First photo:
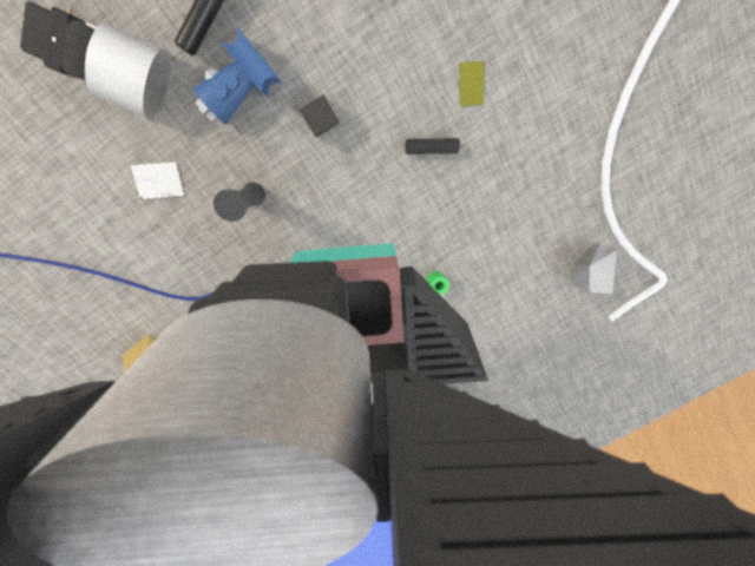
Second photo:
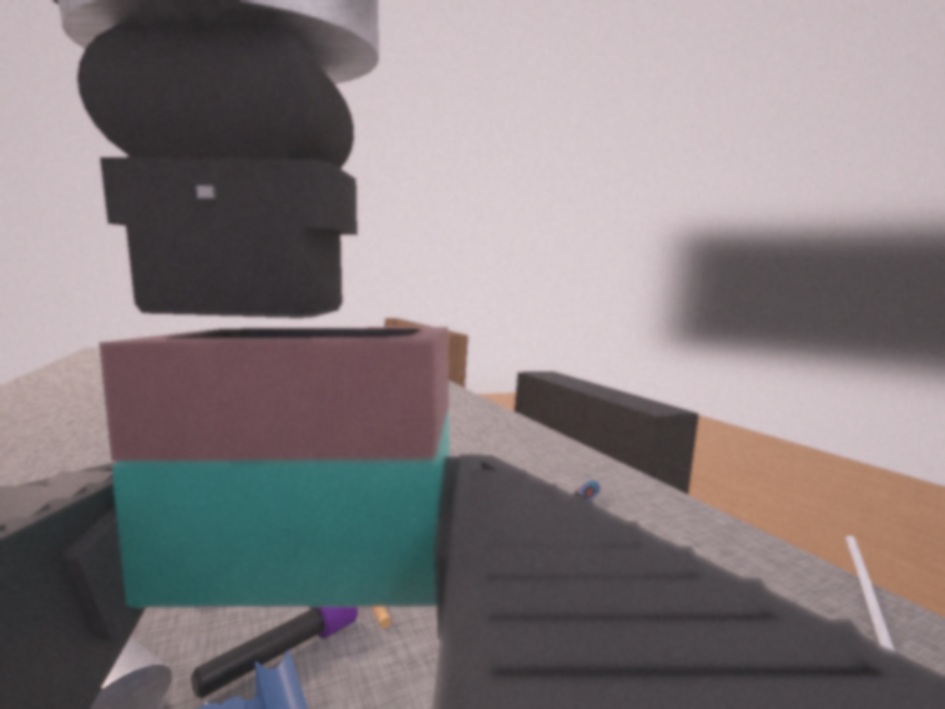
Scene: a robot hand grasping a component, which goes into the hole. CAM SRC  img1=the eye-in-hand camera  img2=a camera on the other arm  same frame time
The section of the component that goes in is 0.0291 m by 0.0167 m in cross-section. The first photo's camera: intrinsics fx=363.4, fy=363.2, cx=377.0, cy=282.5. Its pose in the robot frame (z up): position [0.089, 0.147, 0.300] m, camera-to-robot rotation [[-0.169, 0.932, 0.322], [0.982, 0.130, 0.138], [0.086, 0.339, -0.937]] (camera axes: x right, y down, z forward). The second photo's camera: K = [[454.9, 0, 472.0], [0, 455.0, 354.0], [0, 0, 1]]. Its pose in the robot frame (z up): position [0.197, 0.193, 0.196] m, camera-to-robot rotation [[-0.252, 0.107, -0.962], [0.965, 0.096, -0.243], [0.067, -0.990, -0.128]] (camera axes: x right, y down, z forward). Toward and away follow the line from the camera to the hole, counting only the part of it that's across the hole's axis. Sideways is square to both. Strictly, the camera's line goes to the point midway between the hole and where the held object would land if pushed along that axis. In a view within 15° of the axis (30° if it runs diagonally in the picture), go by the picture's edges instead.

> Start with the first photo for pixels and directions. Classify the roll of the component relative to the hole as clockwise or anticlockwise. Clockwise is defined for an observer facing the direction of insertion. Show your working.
Across its tip, its midline runs from (248, 288) to (336, 283)
Matched to the hole, that would run from (248, 290) to (336, 282)
So it's rolled about 3° clockwise
Answer: clockwise

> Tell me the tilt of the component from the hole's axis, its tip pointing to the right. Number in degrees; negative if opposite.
-3

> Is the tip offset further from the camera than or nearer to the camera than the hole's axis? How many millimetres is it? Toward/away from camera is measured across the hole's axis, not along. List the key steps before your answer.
The first photo: tip at (292, 286), hole at (342, 311)
The second photo: tip at (247, 311), hole at (307, 332)
Let g be the gap along the axis, d the offset away from the first photo's camera, and s the offset to the right in the first photo
s ≈ -17.7 mm
In the first photo it looks -5.0 mm out along the axis: 0.42 g + 0.89 d + 0.16 s = -5.0
In the second photo it looks 3.9 mm out along the axis: 1.0 g - 0.05 d - 0.05 s = 3.9
Solving: g = 2.8 mm, d = -3.8 mm
Answer: 3.8 mm nearer

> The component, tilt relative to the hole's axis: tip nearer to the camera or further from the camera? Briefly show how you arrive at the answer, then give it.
If it were straight, the component would be seen about 24° from end-on
It's seen about 26° from end-on
Its rear end leans 26 - 24 = 2° further from the camera, so its tip points nearer to the camera
Answer: nearer
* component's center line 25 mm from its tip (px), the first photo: (276, 326)
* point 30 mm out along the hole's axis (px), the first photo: (333, 359)
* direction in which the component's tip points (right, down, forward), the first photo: [-0.05, -0.40, 0.92]
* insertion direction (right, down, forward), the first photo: [-0.01, -0.34, 0.94]
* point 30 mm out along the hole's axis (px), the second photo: (296, 115)
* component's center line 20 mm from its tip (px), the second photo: (239, 188)
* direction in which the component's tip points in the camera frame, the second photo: [-0.03, 0.98, 0.19]
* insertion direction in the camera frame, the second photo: [0.01, 0.99, 0.12]
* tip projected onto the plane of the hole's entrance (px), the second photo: (248, 328)
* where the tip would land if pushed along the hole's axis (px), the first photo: (294, 282)

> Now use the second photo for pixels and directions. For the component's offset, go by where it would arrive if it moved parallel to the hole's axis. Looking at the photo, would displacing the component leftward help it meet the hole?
No
